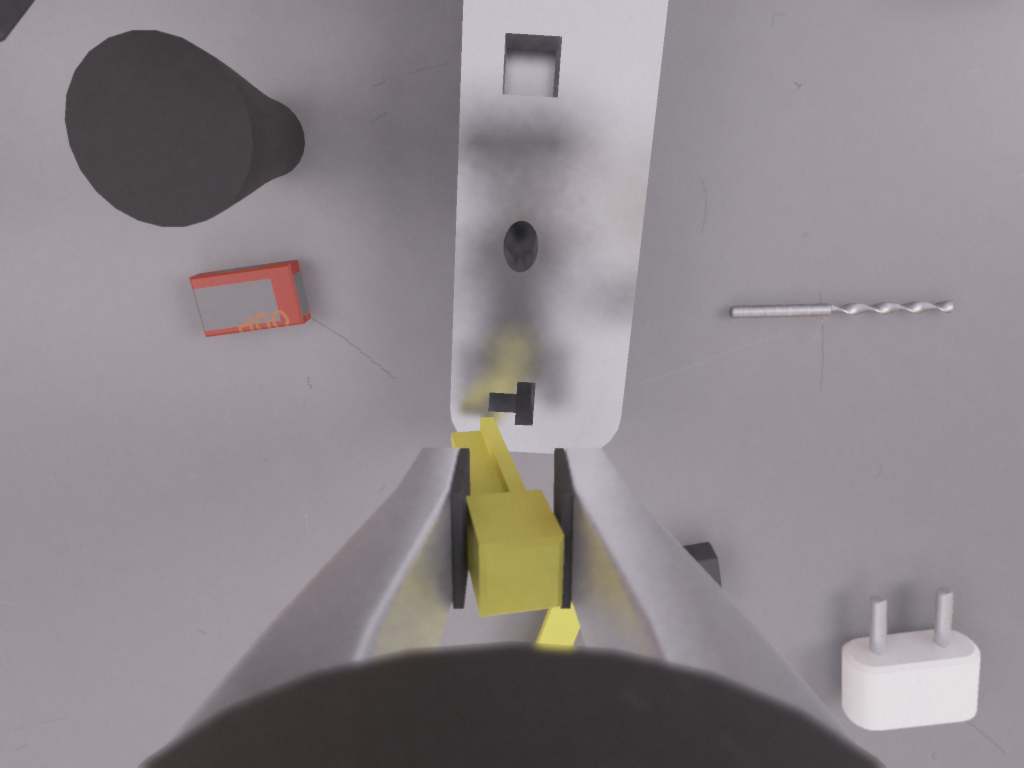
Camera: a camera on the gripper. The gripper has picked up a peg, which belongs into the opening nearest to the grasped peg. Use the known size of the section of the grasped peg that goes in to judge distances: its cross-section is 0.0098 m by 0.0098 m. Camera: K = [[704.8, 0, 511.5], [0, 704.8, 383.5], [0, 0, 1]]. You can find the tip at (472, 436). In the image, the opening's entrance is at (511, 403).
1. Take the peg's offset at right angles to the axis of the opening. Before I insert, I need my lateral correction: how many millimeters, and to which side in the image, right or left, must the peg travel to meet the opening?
8.5 mm, right
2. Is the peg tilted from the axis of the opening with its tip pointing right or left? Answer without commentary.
left
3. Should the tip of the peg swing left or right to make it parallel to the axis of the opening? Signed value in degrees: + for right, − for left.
12
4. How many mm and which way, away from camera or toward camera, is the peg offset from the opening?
6.0 mm away from the camera.
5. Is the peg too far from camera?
Yes
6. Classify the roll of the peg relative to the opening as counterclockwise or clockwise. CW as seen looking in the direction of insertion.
counterclockwise
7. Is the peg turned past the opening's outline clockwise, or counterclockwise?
counterclockwise
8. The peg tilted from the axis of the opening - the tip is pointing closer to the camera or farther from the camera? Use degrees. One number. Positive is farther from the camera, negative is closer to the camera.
-1
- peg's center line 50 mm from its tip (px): (515, 559)
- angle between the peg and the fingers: 13°
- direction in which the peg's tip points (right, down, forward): [-0.20, -0.34, 0.92]
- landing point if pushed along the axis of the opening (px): (474, 423)
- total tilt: 12°
